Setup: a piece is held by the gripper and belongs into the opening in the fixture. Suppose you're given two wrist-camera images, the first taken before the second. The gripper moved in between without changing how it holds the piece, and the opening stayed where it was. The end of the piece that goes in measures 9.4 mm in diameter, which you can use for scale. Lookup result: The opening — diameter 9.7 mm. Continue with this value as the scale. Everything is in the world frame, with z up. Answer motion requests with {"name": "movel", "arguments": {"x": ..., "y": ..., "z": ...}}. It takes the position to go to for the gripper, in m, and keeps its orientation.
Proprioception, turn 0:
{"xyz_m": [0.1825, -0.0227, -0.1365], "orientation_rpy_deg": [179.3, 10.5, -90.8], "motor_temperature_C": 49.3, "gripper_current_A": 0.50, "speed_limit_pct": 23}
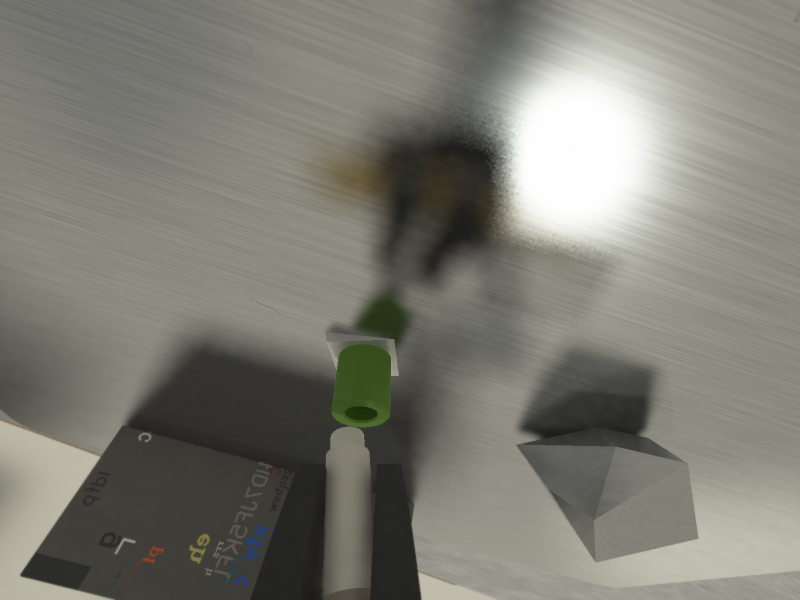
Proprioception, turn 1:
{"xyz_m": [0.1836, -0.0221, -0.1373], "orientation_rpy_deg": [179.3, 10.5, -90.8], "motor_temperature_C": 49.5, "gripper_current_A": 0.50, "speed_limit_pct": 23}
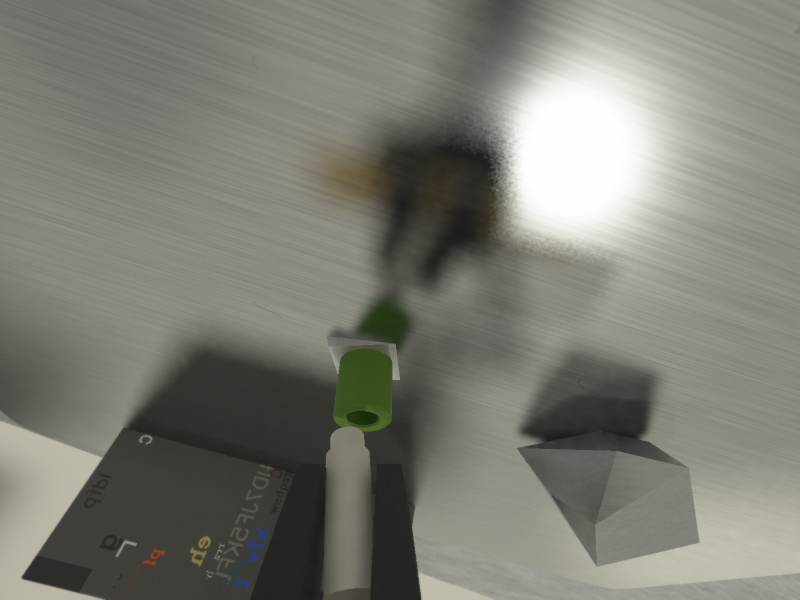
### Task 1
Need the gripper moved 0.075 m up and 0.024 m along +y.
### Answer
{"name": "movel", "arguments": {"x": 0.1836, "y": 0.0019, "z": -0.0623}}
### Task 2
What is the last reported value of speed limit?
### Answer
23%
